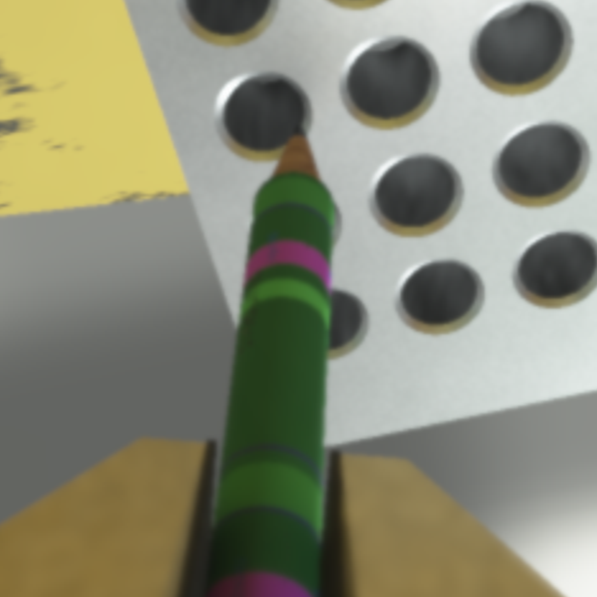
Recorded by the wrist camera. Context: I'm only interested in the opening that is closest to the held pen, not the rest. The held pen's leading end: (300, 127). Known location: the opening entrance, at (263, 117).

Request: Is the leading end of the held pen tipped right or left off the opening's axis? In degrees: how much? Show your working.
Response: Leading end at (300, 127)
50 mm back along its center line: (280, 362)
If it were straight, that would be at (307, 345)
The difference has a component of 27.1 px left
At about 9.83 px/mm, that's 27.1 / 9.83 = 2.8 mm
Its rear end leans asin(2.8 / 50) = 3° that way, so its leading end points right
Final answer: right, 3°

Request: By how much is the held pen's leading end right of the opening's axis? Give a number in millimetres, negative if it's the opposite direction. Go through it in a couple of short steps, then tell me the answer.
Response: Leading end at (300, 127), opening at (263, 117)
Gap along the axis ≈ 4.4 mm
Pushed straight in, it lands at (299, 113)
Its miss has a component of 36.3 px right
Scale that way ≈ 7.58 px/mm
Offset = 36.3 / 7.58 = 4.8 mm
Final answer: 4.8

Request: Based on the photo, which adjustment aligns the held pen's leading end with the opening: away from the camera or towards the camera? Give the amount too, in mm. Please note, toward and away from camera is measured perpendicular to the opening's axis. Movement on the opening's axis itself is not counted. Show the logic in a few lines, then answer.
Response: Leading end at (300, 127), opening at (263, 117)
Gap along the axis ≈ 4.4 mm
Pushed straight in, it lands at (299, 113)
Its miss has a component of 3.4 px towards the camera
Scale that way ≈ 7.05 px/mm
Offset = 3.4 / 7.05 = 0.5 mm
Final answer: away, 0.5 mm

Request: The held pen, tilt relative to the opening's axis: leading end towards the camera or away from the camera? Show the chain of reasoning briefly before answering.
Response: If it were straight, the held pen would be seen about 26° from end-on
It's seen about 28° from end-on
Its rear end leans 28 - 26 = 2° away from the camera, so its leading end points towards the camera
Final answer: towards

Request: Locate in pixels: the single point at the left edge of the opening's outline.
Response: (222, 118)

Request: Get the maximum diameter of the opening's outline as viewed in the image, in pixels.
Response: 83 px

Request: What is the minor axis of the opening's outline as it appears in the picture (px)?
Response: 76 px

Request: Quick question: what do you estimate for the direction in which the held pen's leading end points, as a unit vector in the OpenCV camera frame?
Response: [0.11, -0.66, 0.74]

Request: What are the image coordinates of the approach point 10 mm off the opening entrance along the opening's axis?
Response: (263, 152)
